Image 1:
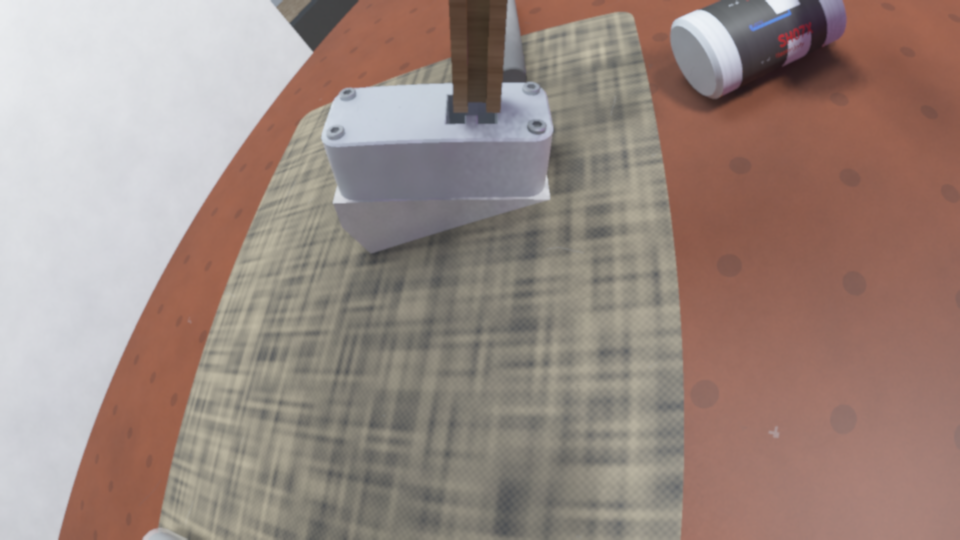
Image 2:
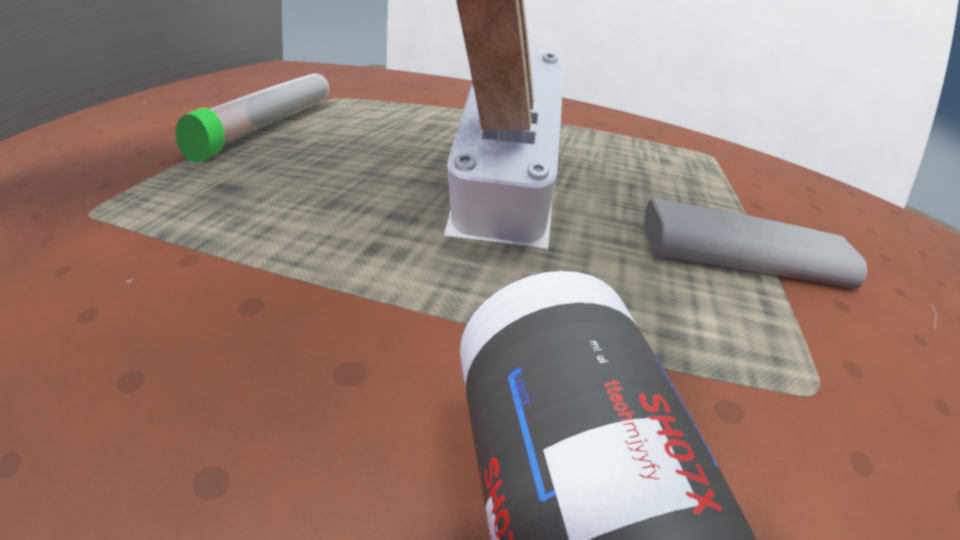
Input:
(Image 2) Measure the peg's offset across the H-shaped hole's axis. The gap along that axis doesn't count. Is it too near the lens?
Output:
Yes

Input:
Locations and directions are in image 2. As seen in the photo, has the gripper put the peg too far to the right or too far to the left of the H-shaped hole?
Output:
It has put it too far to the left.

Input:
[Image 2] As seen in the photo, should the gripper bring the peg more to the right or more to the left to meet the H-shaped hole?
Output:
It should bring it more to the right.

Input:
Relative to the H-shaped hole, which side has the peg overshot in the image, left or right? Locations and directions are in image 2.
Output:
Left

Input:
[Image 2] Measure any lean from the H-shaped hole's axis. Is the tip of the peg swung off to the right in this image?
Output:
Yes.

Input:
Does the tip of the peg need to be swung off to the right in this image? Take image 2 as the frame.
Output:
No.
